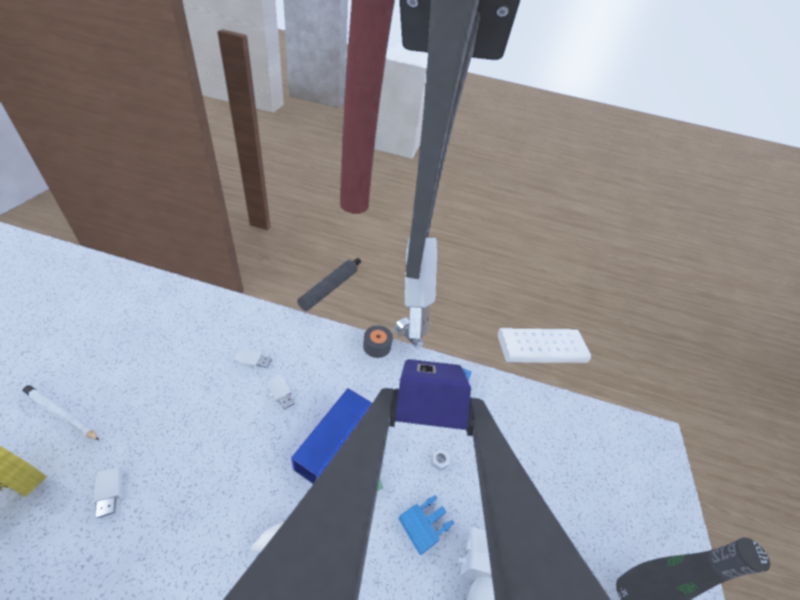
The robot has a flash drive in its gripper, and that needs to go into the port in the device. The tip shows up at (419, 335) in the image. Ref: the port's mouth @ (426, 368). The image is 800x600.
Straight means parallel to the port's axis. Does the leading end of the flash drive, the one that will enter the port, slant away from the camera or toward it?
away
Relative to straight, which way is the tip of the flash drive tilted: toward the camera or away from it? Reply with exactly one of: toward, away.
away
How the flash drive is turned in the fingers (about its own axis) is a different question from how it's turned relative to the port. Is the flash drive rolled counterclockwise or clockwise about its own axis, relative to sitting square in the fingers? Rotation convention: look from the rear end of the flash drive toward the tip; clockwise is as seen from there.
clockwise
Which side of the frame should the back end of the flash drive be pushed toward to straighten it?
Right
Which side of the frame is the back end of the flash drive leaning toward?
Left
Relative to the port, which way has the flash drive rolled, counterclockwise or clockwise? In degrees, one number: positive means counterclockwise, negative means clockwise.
-15
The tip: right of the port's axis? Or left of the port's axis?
left
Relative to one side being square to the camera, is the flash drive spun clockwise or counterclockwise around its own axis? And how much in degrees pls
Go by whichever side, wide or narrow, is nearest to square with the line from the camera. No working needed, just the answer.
16° clockwise
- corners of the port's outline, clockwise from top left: (419, 364), (433, 365), (433, 372), (419, 371)
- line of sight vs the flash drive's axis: 76°
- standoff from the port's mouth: 12.3 mm
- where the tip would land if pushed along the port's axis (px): (416, 367)
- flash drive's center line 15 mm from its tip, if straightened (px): (423, 295)
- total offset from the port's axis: 4.0 mm
